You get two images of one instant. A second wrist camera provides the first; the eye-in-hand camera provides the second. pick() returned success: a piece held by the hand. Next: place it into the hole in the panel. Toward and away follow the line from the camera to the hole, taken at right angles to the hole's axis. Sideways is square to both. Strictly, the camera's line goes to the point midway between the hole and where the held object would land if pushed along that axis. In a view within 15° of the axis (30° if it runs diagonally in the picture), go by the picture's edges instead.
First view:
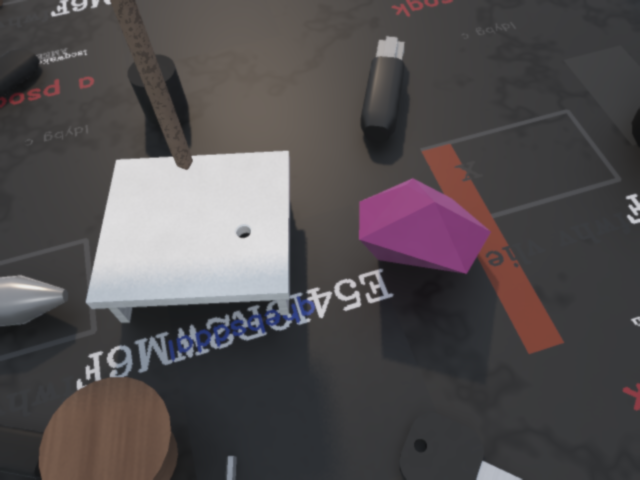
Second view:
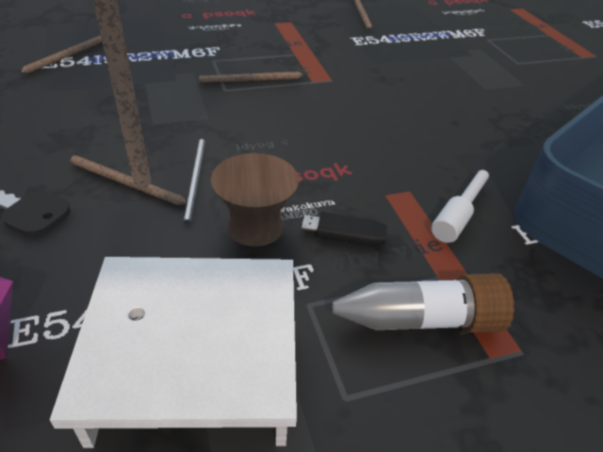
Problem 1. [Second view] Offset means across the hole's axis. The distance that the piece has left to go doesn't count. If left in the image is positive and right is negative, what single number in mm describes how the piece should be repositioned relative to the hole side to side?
+9.4 mm
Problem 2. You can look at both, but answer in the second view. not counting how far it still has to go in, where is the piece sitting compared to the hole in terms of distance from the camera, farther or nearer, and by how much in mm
farther, 4.9 mm
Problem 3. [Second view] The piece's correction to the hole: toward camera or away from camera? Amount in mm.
Toward camera, 4.9 mm.
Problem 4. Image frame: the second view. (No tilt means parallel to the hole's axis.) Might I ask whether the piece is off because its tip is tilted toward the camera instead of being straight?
No
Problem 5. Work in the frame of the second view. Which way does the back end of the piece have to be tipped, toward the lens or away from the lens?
Away from the lens
